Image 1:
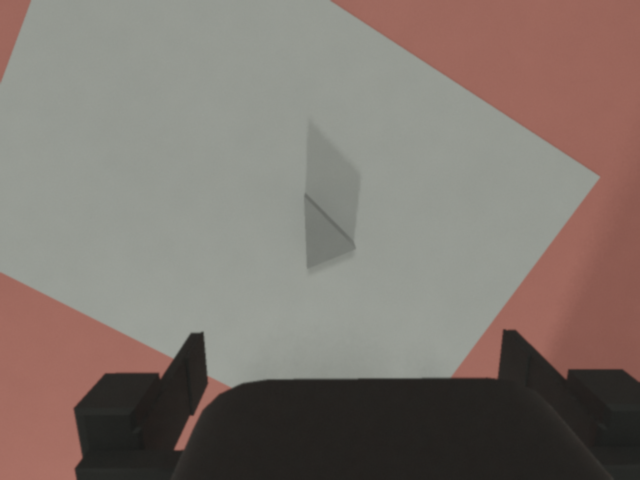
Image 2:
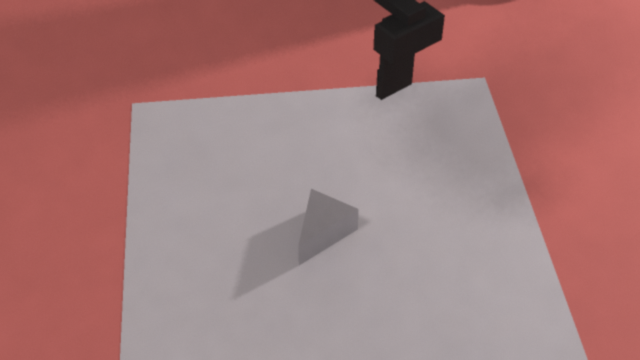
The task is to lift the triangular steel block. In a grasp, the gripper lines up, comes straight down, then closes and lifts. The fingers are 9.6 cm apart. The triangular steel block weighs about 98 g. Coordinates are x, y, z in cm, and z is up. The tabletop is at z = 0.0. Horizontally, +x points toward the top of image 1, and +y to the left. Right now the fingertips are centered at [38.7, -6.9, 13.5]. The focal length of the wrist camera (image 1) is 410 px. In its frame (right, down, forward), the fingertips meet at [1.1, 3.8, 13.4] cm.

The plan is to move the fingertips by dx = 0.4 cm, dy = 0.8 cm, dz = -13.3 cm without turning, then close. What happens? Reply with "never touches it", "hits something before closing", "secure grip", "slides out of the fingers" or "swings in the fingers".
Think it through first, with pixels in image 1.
Open fingertips: [249, 243] and [399, 241]
Their height above the table: 0.3 cm
Way in: clear.
The fingers overlap it by 1.6 cm from their tips.
Width at the pads: 3.0 cm
Once gripped, the pads press on it head-on.
Weight: about 98 g
Center of mass: [322, 235], 0.8 cm horizontally from the middle of where it's gripped
The pads can hold that.
Answer: secure grip

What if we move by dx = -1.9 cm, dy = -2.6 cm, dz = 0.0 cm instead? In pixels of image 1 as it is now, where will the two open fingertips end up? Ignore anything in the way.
[287, 407] and [571, 405]

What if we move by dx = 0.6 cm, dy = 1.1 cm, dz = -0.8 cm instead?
[179, 329] and [458, 327]

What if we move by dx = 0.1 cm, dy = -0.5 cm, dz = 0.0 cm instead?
[222, 355] and [516, 352]

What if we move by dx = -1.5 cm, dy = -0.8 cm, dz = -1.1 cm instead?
[239, 380] and [504, 378]
